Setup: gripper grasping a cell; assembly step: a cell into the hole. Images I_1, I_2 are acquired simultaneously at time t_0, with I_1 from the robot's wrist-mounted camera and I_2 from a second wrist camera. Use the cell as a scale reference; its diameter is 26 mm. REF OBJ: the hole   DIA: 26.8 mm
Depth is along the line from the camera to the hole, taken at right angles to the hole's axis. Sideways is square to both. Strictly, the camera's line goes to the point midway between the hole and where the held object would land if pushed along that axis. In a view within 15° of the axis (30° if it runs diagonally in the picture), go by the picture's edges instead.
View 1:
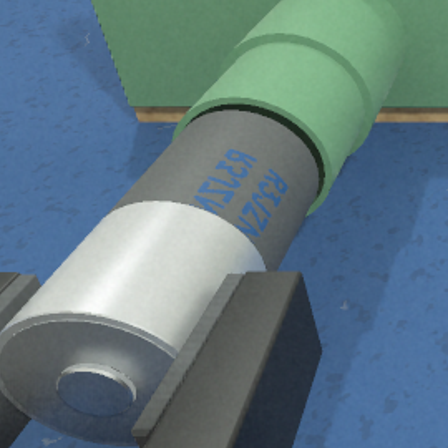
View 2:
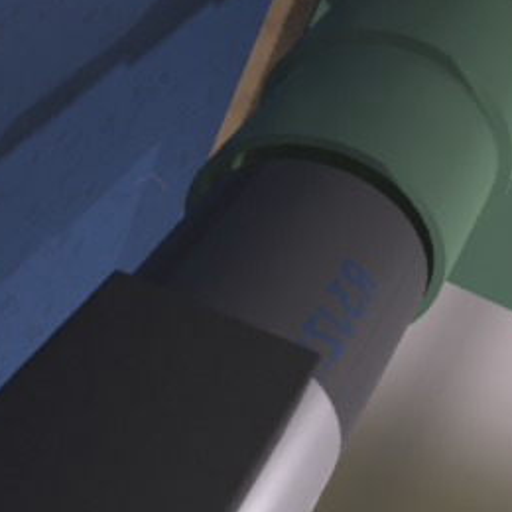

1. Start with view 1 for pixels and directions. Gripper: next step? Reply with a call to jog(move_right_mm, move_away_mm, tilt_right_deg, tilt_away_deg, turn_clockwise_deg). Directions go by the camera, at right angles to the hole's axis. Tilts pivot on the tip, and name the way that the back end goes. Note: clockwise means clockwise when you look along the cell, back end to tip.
jog(0.2, 0.2, 0, 0, 0)
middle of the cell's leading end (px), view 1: (248, 168)
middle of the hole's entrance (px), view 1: (253, 164)
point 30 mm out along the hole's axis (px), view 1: (178, 271)
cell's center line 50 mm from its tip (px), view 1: (99, 385)
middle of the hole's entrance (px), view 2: (317, 243)
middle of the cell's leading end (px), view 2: (313, 254)
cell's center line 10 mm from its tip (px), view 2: (277, 306)
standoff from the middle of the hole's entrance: 2 mm
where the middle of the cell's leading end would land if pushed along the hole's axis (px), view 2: (319, 244)
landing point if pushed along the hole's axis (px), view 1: (252, 163)
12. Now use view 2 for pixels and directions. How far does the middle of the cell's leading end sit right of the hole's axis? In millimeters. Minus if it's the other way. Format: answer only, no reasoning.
0
